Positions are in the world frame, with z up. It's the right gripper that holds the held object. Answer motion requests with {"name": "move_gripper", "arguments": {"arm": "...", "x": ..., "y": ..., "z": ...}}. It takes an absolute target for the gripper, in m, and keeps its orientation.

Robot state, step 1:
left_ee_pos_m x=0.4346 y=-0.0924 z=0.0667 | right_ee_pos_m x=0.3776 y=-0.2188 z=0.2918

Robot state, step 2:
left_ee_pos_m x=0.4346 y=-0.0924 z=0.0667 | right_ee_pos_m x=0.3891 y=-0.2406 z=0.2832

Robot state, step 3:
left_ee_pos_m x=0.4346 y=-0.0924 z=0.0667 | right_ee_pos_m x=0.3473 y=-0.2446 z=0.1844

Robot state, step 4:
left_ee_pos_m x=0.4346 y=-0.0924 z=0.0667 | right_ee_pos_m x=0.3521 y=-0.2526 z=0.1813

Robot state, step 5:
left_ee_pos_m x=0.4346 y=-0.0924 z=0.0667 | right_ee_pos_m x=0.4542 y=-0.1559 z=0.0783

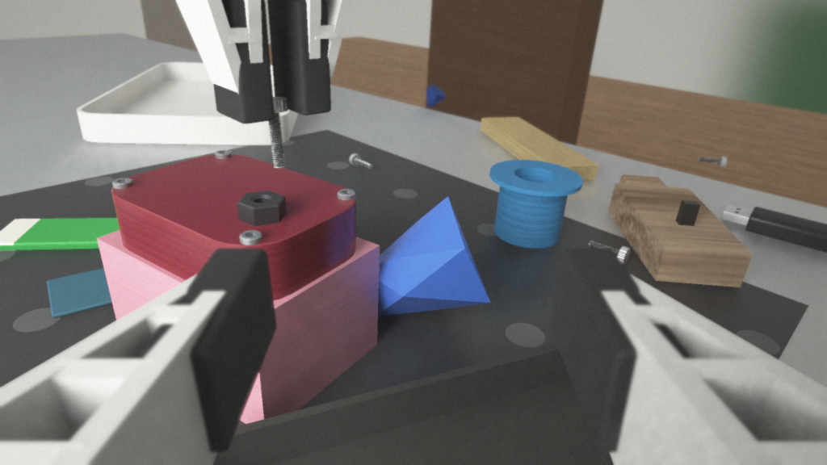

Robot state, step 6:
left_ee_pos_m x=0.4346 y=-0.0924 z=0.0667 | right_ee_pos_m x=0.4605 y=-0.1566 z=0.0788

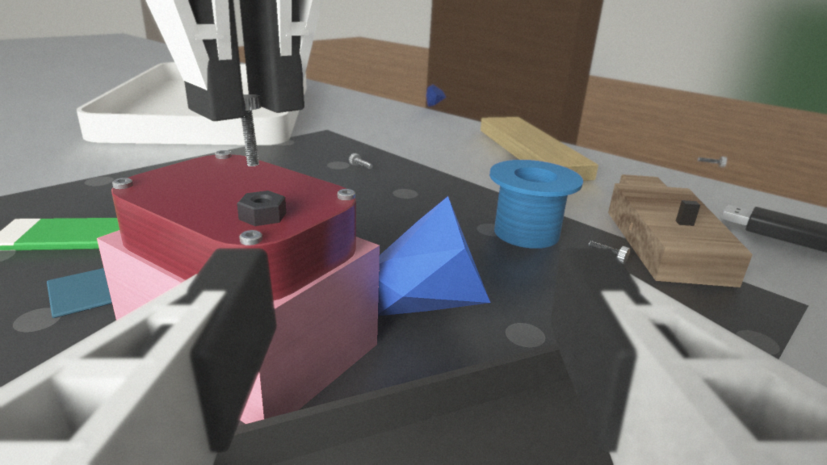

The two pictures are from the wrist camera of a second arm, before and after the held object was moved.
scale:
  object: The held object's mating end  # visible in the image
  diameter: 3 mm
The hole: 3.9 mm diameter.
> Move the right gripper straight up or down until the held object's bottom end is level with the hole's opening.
{"name": "move_gripper", "arguments": {"arm": "right", "x": 0.4605, "y": -0.1566, "z": 0.0709}}
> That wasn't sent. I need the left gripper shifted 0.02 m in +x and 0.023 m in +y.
{"name": "move_gripper", "arguments": {"arm": "left", "x": 0.4546, "y": -0.0694, "z": 0.0667}}
